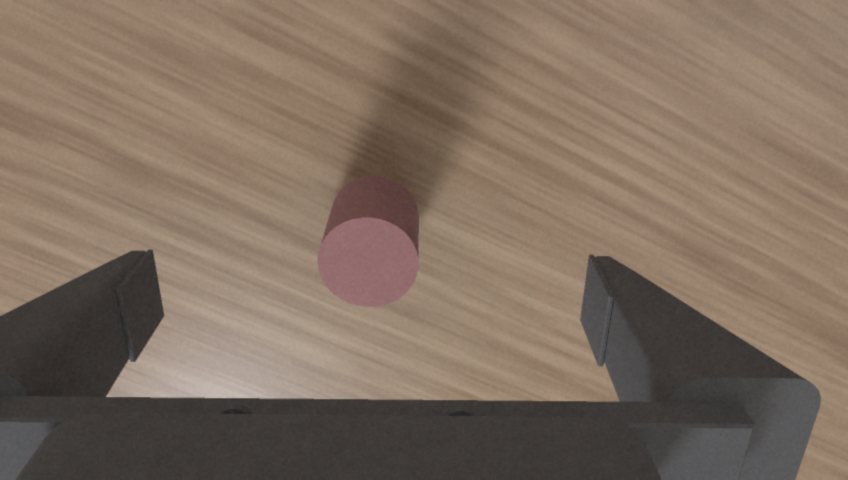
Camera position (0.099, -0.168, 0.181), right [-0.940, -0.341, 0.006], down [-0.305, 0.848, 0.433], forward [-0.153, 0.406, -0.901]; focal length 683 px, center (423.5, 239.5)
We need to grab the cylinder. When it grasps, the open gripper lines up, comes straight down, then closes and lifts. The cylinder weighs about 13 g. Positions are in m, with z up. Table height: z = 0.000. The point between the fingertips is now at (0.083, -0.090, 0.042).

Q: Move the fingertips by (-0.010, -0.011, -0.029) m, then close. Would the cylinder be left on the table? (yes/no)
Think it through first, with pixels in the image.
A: Open fingertips: (240, 206) and (610, 210)
Their height above the table: 0.013 m
Way in: clear.
The fingers overlap it by 0.016 m from their tips.
Width at the pads: 0.025 m
Once gripped, the pads press on it head-on.
Weight: about 13 g
Center of mass: (371, 238), 0.007 m horizontally from the middle of where it's gripped
The pads can hold that.
Answer: no
